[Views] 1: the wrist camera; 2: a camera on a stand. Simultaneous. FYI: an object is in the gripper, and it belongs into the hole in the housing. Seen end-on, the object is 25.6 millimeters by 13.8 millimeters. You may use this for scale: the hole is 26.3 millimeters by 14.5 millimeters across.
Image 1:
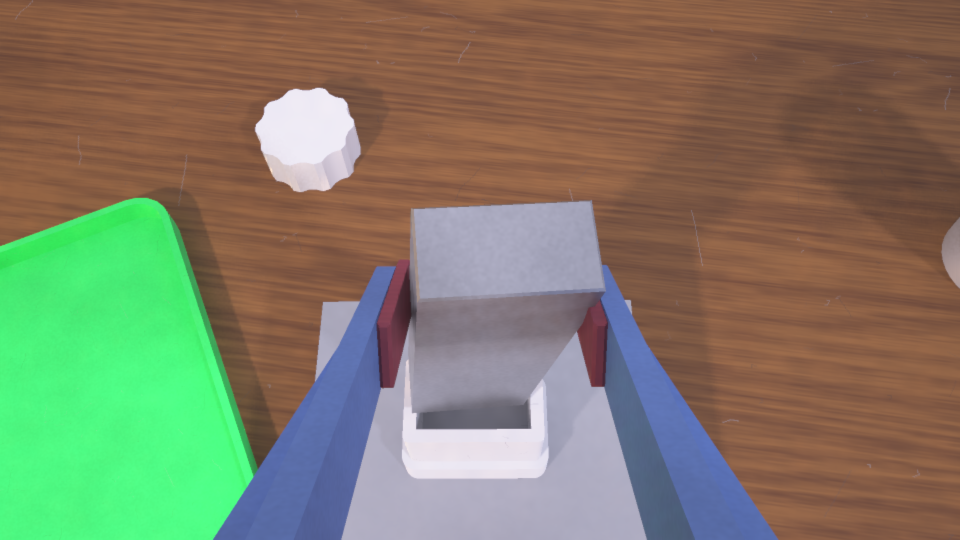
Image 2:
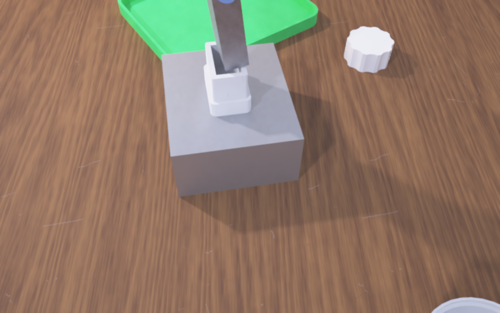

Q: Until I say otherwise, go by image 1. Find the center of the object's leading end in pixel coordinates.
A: [465, 379]
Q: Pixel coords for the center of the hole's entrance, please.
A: [473, 398]
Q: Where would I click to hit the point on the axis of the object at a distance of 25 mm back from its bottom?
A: [474, 352]
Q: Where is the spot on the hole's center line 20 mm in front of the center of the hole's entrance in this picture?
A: [471, 368]
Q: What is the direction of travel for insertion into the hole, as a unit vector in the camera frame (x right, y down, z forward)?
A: [0.02, 0.46, 0.89]
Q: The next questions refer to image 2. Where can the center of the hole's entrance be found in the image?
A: [225, 58]
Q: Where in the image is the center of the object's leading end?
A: [231, 52]
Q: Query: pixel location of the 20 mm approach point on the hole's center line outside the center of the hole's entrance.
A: [224, 29]
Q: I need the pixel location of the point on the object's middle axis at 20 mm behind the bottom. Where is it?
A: [227, 26]
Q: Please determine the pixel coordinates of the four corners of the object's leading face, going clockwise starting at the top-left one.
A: [214, 40], [237, 34], [249, 65], [225, 71]
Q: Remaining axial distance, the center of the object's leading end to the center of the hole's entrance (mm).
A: 2.1 mm
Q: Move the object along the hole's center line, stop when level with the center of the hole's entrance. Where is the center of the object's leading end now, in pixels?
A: [231, 55]
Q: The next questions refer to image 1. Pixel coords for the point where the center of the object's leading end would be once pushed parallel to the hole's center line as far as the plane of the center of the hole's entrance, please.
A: [465, 382]
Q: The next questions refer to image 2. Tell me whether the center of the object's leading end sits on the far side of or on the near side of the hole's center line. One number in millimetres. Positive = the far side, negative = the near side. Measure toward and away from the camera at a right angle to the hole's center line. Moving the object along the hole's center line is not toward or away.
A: 2.3
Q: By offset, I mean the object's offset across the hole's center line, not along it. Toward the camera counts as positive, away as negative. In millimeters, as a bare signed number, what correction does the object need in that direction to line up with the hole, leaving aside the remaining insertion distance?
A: 2.3
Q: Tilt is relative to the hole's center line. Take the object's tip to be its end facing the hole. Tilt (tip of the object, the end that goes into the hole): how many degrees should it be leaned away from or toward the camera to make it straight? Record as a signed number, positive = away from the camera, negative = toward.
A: -7°
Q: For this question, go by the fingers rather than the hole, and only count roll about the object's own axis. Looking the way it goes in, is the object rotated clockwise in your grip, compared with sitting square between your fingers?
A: No
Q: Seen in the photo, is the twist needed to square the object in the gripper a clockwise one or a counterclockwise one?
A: It's a clockwise twist.
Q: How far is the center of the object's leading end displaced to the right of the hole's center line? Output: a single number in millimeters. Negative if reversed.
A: 3.6
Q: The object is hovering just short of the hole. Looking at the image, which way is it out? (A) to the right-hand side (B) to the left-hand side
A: A
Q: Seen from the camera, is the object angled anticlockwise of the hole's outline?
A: Yes
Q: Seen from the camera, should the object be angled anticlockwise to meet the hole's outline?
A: No
